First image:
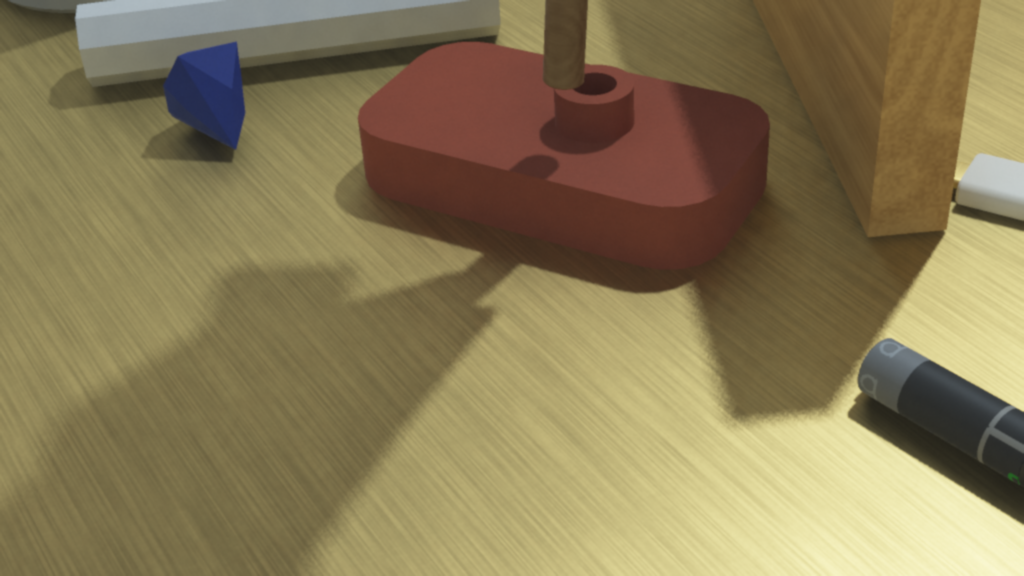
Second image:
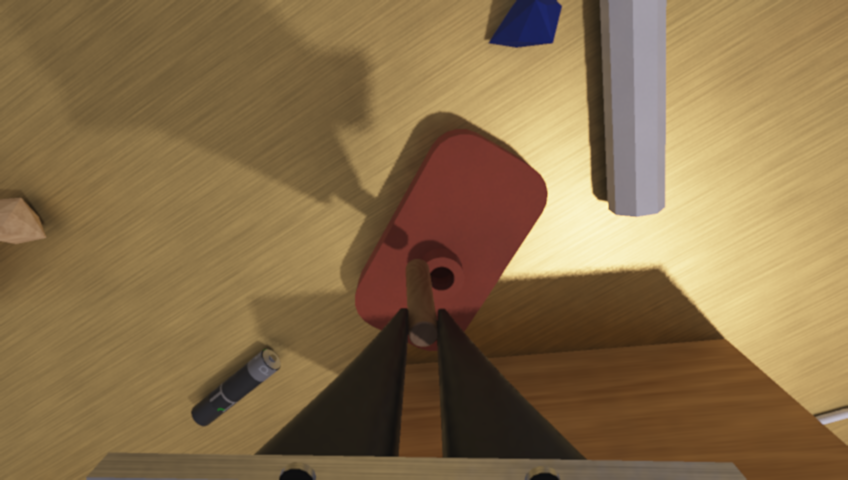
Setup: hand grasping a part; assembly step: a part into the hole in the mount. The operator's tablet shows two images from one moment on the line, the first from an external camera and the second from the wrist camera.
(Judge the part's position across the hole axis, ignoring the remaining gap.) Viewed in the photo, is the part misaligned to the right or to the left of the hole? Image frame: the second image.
Left

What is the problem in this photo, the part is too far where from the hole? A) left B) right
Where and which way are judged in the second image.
A

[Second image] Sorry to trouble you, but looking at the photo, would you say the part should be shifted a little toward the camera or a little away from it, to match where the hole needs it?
away

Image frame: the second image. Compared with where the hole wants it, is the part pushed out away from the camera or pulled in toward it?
Pulled in

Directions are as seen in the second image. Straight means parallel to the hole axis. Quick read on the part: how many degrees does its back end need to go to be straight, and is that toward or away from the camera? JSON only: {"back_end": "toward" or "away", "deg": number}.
{"back_end": "toward", "deg": 4}
